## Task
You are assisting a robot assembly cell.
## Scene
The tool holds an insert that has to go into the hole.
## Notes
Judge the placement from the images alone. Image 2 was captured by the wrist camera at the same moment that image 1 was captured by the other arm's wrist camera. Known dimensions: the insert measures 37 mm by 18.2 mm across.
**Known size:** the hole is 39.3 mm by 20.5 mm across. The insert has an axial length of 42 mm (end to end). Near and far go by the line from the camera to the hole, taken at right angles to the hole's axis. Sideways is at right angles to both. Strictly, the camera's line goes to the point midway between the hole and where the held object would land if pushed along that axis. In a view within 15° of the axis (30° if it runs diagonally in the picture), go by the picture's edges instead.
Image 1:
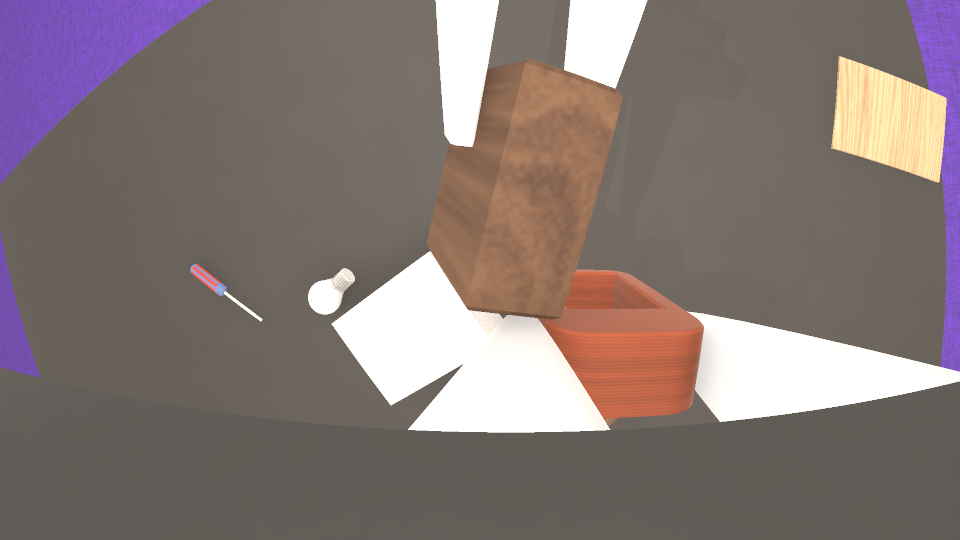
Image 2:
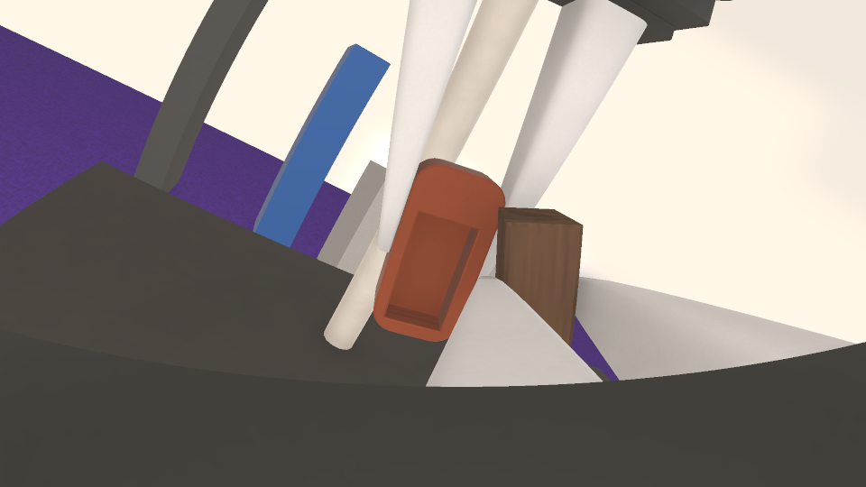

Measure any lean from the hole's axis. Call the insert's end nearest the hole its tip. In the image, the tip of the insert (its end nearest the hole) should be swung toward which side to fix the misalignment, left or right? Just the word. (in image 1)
right
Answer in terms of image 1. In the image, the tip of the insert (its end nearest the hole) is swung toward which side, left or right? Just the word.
left
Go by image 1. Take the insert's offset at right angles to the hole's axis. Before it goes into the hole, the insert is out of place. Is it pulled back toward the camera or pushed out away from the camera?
Pulled back
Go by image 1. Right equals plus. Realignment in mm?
25.1 mm
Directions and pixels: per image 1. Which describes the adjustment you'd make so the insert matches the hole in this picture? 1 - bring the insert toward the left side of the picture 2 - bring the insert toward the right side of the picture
2
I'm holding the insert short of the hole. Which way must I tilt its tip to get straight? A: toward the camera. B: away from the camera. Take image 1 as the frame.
A
